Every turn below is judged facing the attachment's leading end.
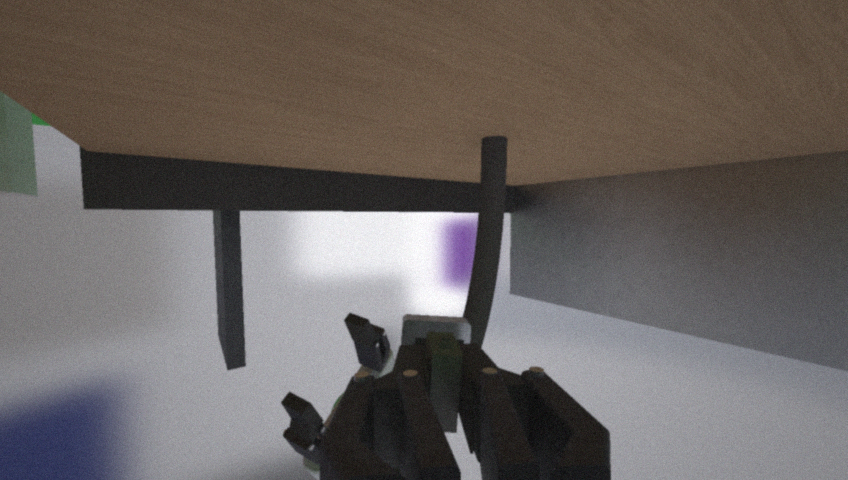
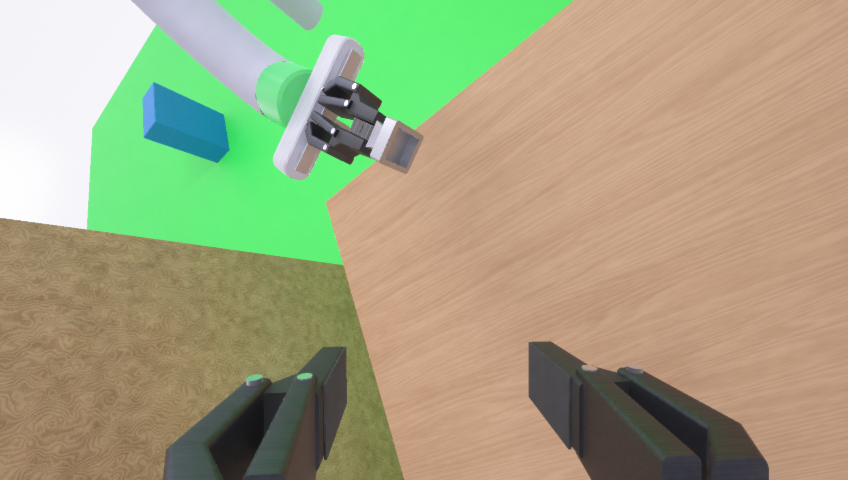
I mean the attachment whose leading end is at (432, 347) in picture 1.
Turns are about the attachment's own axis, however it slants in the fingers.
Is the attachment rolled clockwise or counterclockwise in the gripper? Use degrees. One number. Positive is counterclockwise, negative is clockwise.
+4
